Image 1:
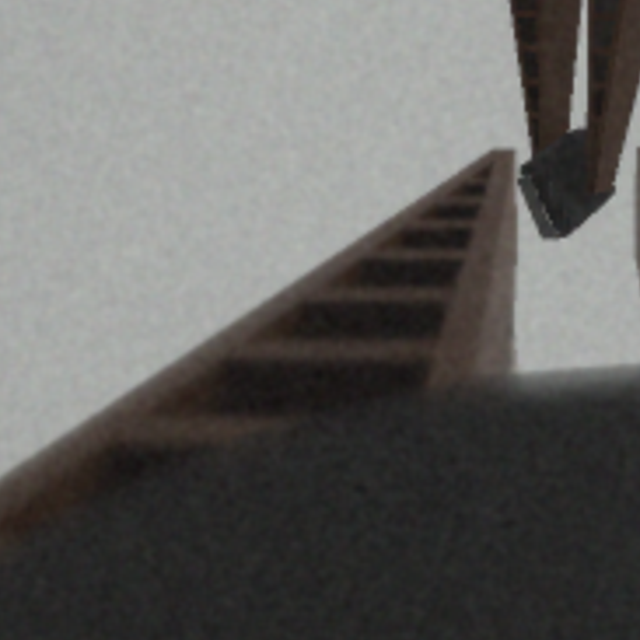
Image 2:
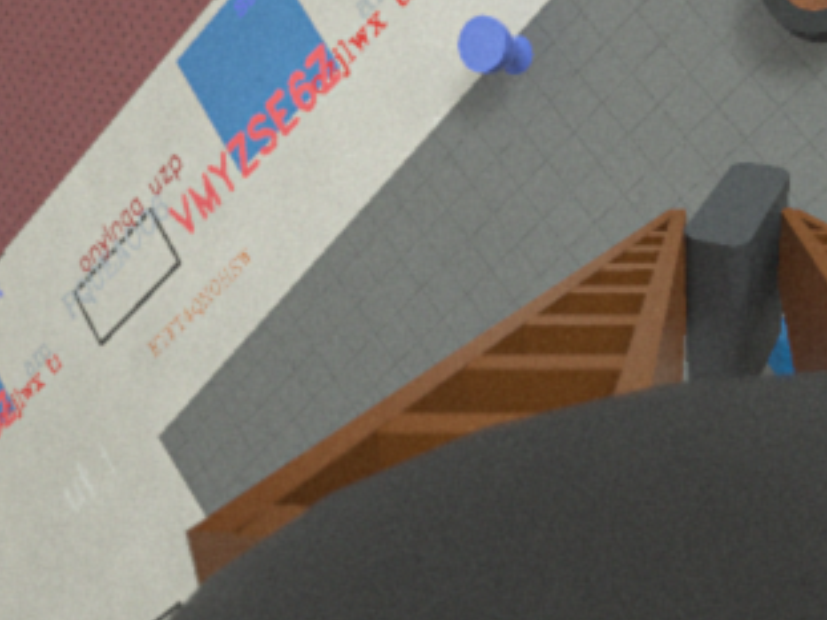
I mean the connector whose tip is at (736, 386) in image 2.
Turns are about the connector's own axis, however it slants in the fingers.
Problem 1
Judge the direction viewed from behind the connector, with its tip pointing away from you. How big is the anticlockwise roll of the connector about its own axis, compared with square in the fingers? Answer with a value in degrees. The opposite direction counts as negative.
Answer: -20.5

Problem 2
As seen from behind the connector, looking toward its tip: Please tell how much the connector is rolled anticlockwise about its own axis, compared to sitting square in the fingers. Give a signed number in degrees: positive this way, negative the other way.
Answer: -20.5

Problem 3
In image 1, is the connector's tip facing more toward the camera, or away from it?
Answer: toward
